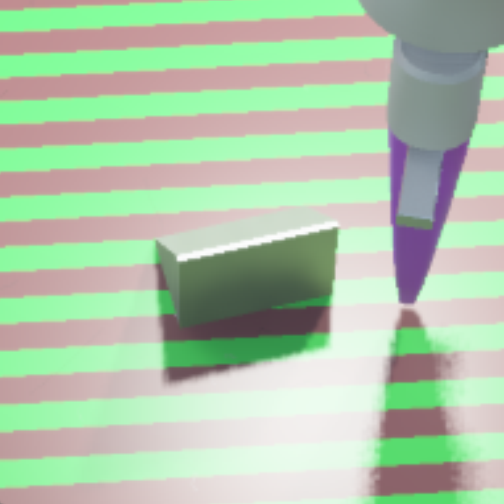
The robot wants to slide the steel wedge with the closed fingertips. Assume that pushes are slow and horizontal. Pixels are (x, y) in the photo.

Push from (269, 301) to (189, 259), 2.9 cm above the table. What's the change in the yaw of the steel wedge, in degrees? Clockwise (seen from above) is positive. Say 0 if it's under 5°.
24
